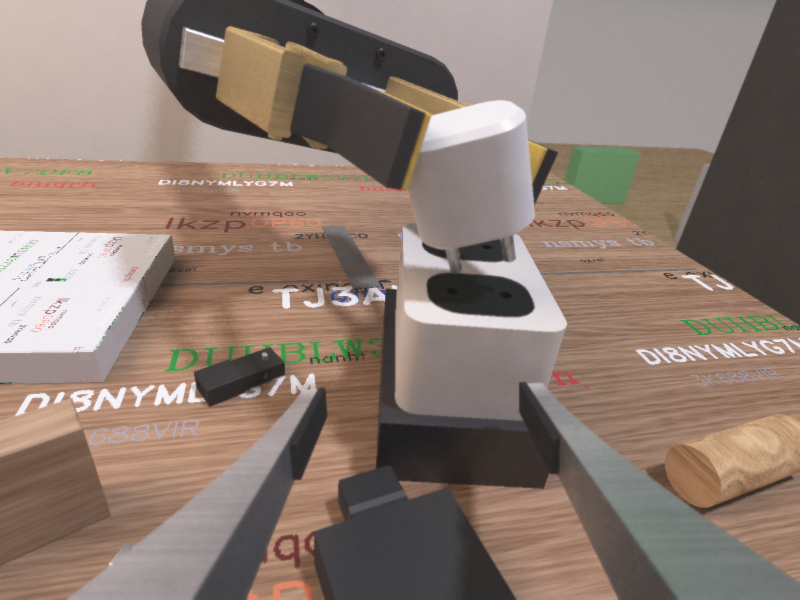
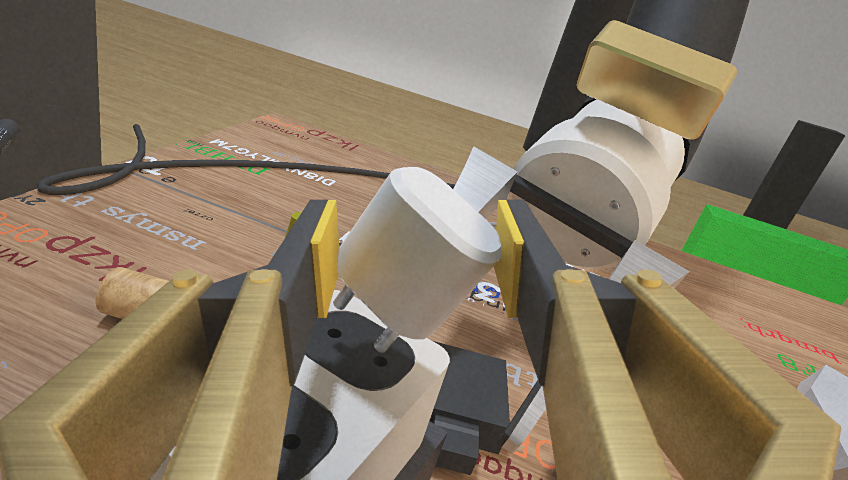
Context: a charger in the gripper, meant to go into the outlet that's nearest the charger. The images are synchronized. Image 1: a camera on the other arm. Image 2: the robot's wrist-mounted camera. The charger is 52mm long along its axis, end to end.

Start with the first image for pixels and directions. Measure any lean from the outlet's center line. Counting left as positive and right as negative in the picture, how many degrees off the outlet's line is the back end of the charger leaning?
17°
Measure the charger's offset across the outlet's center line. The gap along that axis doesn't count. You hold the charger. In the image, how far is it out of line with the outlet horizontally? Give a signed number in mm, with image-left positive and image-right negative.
+0.6 mm
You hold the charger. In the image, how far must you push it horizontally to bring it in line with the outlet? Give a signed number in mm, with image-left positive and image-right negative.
-0.6 mm
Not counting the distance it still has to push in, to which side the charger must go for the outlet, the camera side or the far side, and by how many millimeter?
To the camera side, 2.3 mm.
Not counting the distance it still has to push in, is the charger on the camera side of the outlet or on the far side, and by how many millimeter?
On the far side, 2.3 mm.
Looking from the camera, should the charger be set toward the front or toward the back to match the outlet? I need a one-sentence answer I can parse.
It should be set toward the front.
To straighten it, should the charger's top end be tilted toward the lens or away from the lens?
Away from the lens, 11 degrees.
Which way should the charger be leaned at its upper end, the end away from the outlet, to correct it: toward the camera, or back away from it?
Back away from it
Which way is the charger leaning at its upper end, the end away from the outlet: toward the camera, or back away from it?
Toward the camera
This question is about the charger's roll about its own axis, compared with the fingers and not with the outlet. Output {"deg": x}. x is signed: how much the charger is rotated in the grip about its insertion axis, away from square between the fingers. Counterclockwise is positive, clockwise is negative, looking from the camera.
{"deg": -32}
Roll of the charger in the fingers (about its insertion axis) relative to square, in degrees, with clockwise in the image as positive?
32°
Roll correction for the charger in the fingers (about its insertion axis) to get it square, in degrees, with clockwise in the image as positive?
-32°
